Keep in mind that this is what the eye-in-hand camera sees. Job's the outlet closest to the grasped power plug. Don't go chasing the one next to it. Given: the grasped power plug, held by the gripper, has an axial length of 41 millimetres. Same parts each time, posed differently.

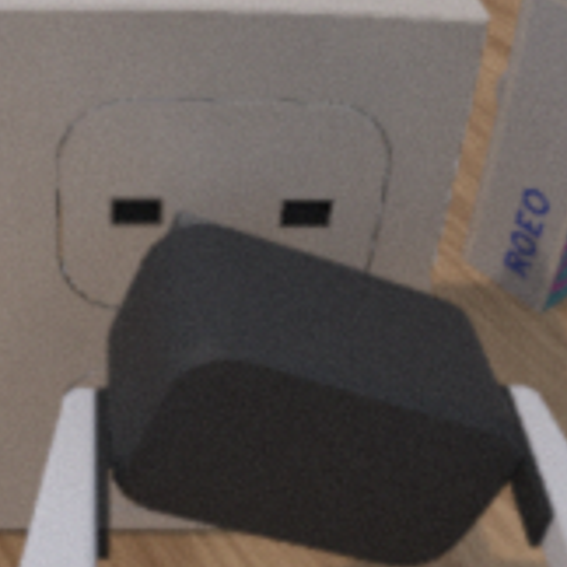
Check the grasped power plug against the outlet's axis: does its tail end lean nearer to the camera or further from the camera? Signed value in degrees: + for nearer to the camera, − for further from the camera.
+5
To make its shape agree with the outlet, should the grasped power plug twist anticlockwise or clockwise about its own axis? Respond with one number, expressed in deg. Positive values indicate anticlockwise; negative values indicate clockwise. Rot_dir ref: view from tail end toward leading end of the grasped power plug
+20
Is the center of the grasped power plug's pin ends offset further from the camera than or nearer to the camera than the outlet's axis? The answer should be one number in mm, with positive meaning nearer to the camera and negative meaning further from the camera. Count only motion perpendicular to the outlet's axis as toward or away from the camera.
-5.6
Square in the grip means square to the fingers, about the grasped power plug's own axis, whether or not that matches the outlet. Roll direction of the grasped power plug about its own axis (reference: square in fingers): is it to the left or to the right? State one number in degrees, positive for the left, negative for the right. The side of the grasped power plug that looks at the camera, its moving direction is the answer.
-20

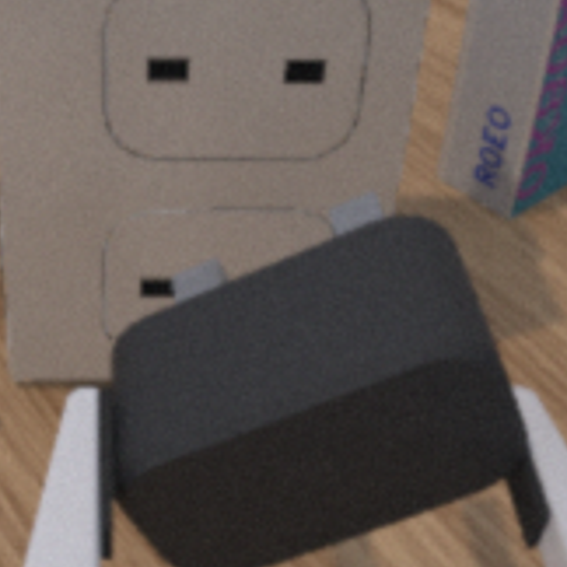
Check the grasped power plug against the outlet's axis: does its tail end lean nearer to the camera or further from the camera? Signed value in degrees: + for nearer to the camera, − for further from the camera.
0
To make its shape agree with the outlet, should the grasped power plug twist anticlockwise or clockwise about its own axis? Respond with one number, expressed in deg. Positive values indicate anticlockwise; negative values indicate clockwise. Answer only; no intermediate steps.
-29
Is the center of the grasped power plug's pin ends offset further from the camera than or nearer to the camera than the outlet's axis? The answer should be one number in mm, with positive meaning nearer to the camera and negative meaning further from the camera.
-2.3
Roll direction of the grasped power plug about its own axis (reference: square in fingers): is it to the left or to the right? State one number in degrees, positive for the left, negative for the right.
+29

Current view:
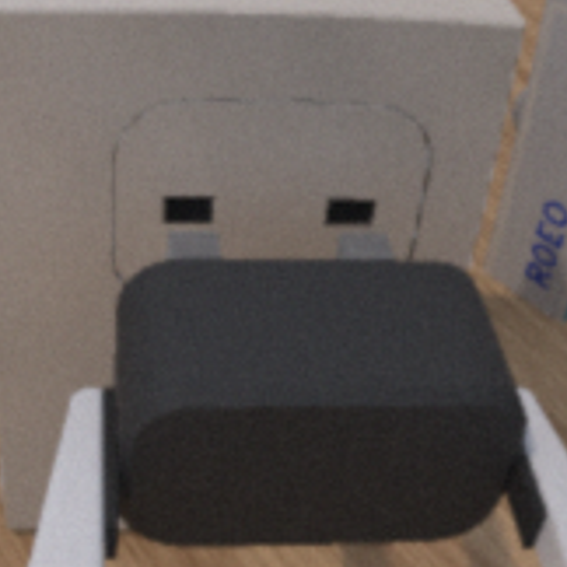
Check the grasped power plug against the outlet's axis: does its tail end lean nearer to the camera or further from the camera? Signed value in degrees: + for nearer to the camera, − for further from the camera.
0
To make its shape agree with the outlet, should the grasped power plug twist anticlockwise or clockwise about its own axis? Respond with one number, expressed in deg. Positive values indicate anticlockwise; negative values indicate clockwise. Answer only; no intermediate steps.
0
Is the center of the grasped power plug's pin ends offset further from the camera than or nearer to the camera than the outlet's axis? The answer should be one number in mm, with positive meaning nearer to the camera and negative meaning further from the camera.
0.0
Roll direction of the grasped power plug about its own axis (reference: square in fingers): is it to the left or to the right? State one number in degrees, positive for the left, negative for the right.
0

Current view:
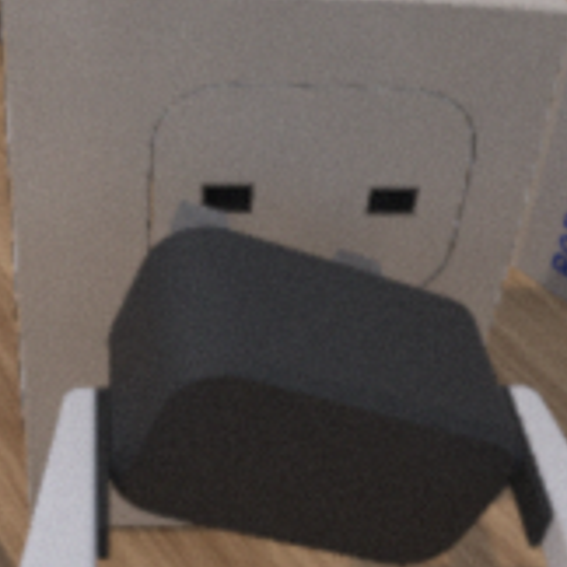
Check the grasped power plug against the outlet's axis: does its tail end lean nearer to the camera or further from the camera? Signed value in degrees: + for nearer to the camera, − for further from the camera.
0
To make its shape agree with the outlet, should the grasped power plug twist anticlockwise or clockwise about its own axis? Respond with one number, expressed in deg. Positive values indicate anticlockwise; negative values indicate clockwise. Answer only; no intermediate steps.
+19
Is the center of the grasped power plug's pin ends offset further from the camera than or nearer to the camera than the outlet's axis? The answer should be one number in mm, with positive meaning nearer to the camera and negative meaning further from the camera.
-1.9
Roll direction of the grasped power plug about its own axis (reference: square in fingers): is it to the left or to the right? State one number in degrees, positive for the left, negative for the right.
-19

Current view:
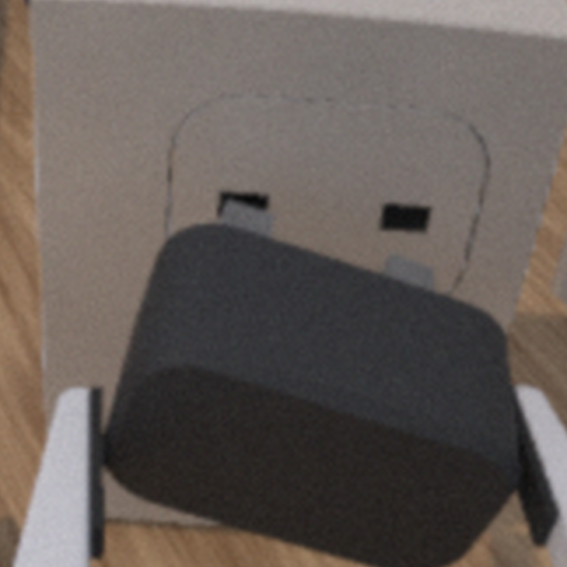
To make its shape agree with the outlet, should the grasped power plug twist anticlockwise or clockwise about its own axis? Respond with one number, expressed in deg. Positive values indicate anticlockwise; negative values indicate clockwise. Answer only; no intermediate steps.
+13
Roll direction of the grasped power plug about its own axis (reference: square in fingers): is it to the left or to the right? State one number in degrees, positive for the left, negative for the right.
-13

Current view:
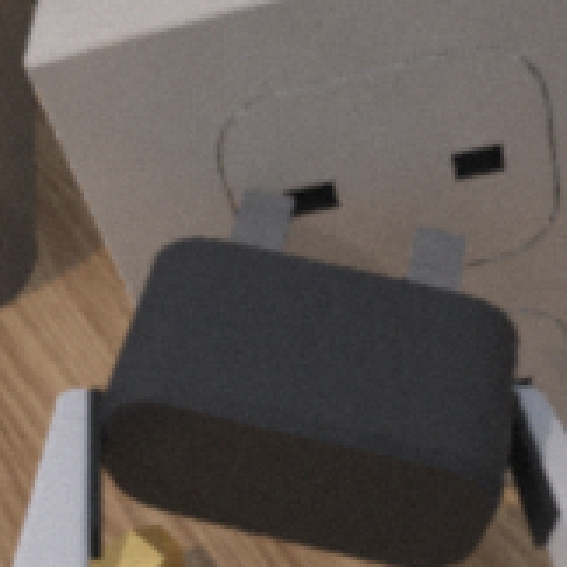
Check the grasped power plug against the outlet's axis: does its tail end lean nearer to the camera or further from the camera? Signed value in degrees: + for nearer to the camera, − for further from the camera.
-3
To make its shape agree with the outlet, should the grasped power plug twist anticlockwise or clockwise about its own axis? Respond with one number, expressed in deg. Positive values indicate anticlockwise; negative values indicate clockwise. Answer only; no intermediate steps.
+20
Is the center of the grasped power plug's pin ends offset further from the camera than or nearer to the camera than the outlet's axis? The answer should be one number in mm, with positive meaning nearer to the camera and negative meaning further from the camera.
-1.7
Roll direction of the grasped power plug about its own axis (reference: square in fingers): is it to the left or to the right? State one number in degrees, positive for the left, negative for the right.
+2

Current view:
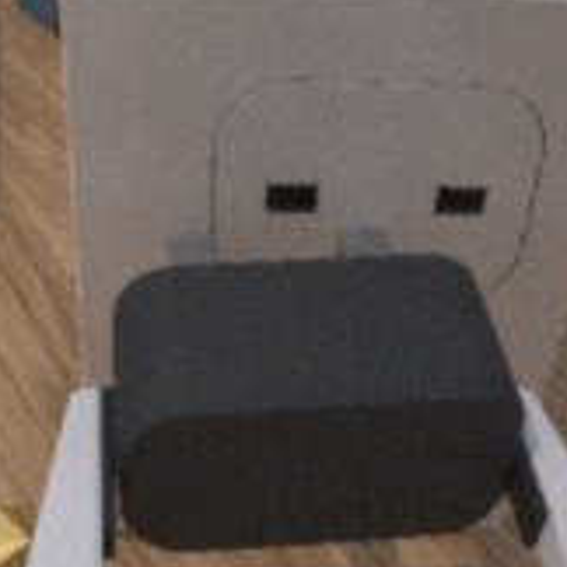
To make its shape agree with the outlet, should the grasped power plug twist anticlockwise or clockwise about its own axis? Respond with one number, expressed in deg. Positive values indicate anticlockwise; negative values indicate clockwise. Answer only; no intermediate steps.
-2
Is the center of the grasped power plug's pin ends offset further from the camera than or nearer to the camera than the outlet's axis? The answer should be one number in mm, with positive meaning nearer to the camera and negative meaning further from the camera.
-2.9
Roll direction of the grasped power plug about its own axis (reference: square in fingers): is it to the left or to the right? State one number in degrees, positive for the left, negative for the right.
+4

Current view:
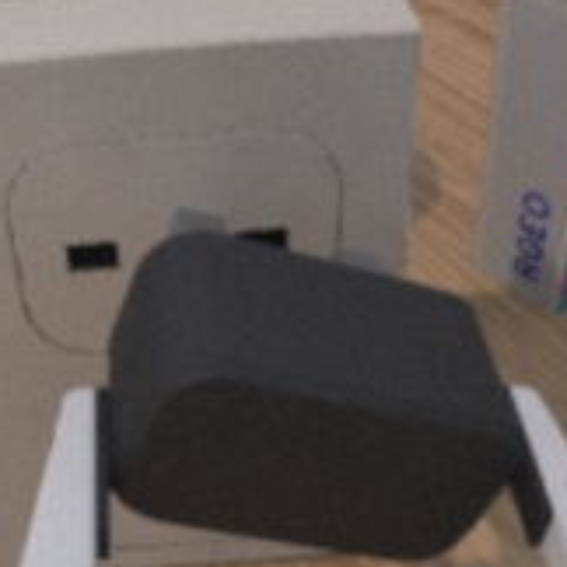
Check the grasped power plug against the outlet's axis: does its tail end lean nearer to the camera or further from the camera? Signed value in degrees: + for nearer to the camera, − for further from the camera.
0
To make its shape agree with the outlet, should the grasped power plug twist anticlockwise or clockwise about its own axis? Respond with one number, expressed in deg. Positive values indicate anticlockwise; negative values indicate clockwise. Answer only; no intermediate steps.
+22
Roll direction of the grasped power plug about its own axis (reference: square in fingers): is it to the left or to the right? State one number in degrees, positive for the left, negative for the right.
-16
